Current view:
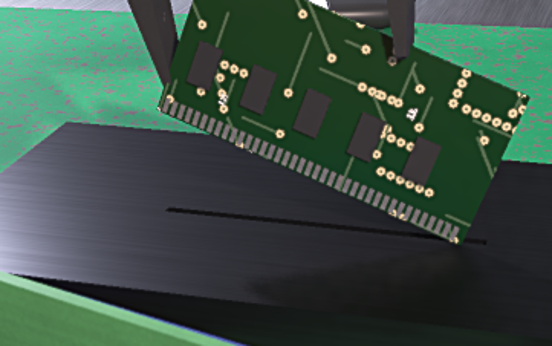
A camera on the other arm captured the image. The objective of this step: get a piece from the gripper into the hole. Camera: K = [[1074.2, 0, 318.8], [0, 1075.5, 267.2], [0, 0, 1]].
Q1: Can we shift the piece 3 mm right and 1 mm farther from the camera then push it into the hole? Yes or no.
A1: No. Tilt the piece's upper end 21° left and 5° closer to the camera, pivoting on its bottom. Then make that move, and guide it straight in.

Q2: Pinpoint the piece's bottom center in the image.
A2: [307, 176]

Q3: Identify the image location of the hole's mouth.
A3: [321, 225]

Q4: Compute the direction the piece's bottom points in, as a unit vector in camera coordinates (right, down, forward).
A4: [-0.36, 0.86, 0.37]

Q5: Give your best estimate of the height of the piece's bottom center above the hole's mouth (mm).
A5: 14 mm

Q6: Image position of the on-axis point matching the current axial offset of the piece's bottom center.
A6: [321, 174]

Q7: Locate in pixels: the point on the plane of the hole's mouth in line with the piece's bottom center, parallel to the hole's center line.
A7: [307, 227]
